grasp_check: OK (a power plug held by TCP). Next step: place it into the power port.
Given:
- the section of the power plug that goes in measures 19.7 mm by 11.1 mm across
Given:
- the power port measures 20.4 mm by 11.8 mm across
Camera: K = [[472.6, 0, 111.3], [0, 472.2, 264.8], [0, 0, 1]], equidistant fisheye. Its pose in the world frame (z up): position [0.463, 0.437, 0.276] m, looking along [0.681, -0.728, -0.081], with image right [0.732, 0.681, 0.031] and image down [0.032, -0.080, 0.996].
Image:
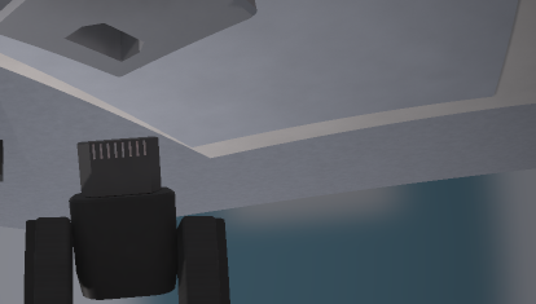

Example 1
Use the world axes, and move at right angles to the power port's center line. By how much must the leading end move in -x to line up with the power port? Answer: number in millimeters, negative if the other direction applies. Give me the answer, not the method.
1.2
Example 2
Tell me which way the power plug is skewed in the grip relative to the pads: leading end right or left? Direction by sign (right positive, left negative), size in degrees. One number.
-4
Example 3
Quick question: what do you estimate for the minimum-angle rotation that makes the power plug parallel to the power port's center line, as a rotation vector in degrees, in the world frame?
[-14, -17, 0]
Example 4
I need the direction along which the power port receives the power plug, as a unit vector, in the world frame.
[0.00, 0.00, -1.00]
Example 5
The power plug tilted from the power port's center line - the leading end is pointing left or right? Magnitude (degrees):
left, 2 degrees
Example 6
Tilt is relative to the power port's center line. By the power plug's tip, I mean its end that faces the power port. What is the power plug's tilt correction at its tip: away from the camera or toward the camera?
The tip needs 22° away from the camera.
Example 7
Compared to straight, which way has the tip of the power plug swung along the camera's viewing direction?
Toward the camera
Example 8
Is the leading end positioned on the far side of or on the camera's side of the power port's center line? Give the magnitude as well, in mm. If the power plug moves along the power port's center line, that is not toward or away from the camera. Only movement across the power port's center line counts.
far side, 0.5 mm
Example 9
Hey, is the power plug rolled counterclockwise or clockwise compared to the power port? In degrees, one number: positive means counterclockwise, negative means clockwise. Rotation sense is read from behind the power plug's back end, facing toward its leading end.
42
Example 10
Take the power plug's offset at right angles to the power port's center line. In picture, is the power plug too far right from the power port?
Yes
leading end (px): (117, 139)
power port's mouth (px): (109, 41)
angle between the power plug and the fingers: 30 degrees
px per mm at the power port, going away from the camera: 1.9
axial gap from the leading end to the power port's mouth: 27.8 mm
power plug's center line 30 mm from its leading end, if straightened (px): (121, 262)
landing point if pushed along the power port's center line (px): (113, 42)
